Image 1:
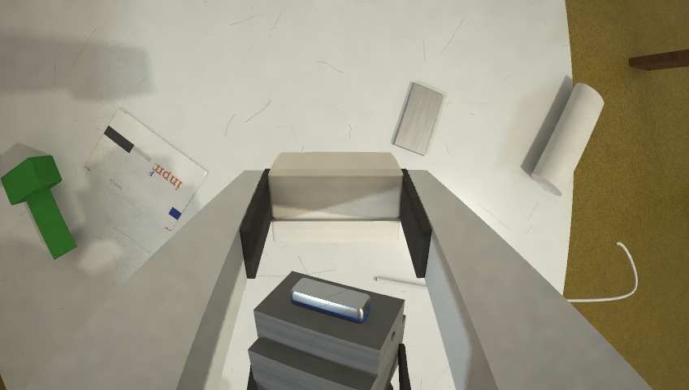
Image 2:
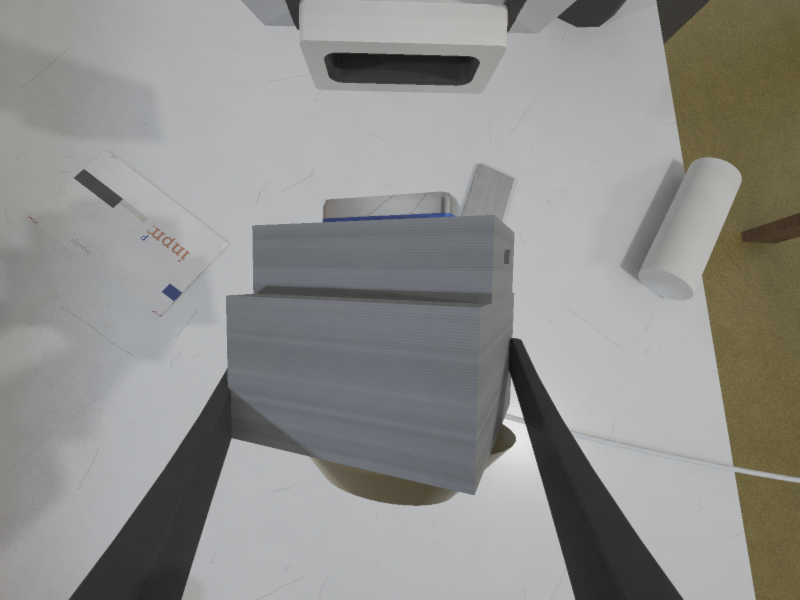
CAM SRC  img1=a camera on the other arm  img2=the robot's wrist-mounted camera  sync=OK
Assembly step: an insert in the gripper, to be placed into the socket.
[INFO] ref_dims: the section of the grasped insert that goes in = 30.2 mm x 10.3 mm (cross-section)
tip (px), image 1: [330, 292]
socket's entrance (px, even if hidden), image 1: [335, 227]
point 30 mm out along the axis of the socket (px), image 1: [336, 297]
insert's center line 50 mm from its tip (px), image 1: [331, 378]
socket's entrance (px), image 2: [401, 70]
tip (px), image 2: [389, 199]
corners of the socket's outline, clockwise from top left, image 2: [327, 54], [477, 58], [466, 84], [334, 80]
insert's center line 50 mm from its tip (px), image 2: [387, 417]
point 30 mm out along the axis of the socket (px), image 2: [399, 210]
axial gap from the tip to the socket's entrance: 27.8 mm
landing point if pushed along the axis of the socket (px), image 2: [391, 69]
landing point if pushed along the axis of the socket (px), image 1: [329, 227]
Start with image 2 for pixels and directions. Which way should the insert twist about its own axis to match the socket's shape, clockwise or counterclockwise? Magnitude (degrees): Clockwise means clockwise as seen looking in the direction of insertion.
clockwise, 25°
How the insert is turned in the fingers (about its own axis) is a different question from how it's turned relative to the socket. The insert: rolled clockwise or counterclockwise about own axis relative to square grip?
counterclockwise
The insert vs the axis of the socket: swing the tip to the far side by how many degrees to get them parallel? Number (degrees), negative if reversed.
0
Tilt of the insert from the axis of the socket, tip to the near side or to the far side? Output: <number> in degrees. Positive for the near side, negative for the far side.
0
